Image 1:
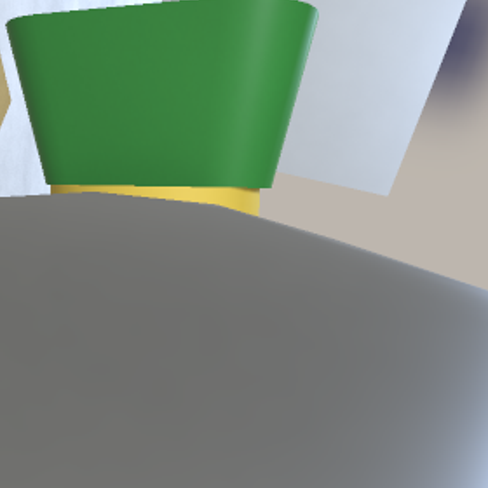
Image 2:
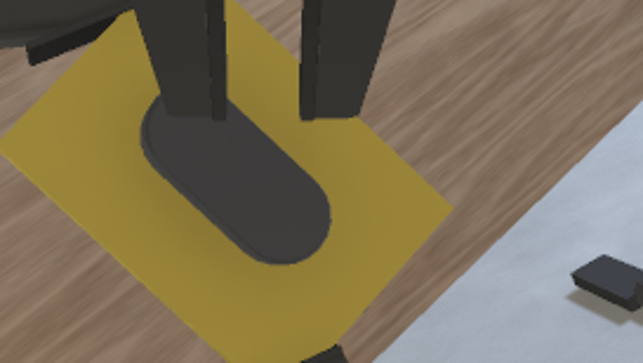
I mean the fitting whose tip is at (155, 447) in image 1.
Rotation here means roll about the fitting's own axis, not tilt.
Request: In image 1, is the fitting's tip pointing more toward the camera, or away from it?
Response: away

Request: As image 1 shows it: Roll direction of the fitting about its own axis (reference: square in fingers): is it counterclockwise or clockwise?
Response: clockwise

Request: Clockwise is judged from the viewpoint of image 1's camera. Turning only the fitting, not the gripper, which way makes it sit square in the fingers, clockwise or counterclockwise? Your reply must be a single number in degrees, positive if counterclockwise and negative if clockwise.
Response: 24
